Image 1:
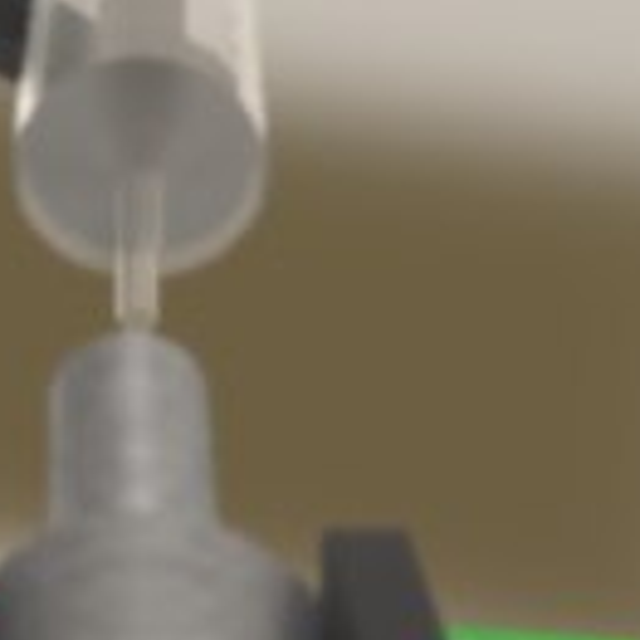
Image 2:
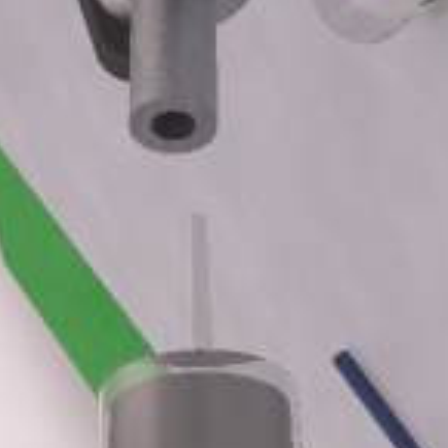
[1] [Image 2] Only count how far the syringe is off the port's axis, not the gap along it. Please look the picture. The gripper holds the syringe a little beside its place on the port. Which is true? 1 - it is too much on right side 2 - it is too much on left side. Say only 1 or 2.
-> 1
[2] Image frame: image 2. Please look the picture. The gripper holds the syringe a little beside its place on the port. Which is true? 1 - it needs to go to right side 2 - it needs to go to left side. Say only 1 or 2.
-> 2
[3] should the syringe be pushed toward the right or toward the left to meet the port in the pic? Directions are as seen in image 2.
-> toward the left
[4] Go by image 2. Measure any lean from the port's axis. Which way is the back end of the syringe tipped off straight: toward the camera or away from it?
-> The back end is tipped away from the camera.
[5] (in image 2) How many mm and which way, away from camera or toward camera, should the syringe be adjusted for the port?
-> 2 mm toward the camera.
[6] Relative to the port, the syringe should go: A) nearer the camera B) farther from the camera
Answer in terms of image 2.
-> A
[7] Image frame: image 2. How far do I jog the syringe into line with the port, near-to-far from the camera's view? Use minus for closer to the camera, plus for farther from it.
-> -2 mm
